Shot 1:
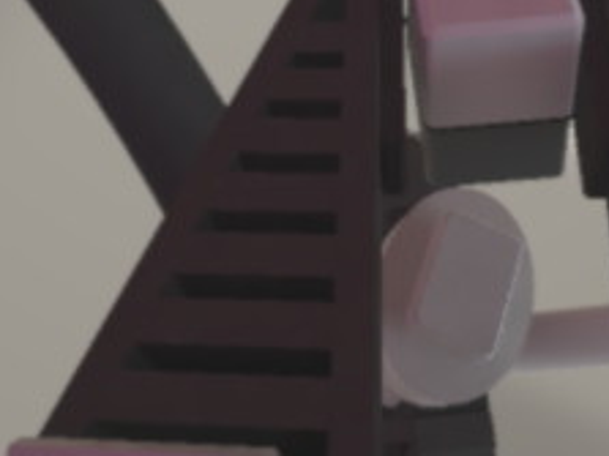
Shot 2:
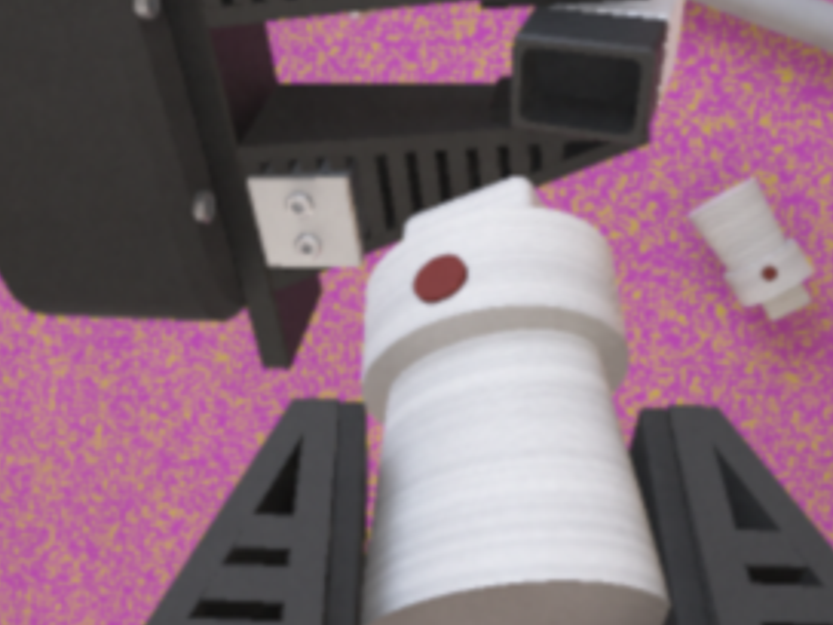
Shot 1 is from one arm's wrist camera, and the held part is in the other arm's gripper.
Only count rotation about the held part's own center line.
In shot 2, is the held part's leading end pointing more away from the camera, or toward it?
away
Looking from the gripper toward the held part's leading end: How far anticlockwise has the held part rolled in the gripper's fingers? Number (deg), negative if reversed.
28
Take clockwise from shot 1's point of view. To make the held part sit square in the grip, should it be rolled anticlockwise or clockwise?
anticlockwise
